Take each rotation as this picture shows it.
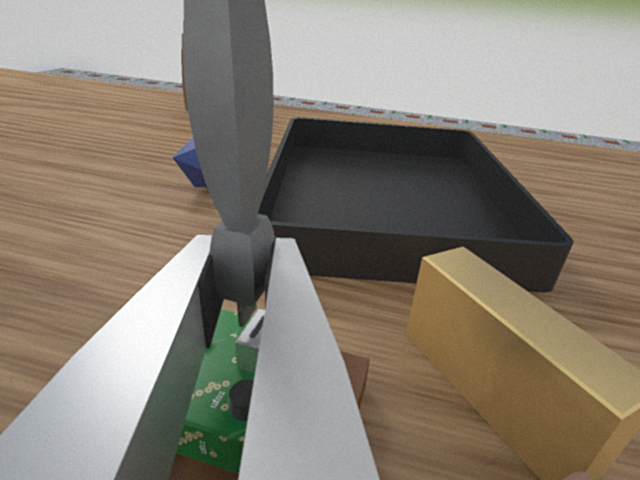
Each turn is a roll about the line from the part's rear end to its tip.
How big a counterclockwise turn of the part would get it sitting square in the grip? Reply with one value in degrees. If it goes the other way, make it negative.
19
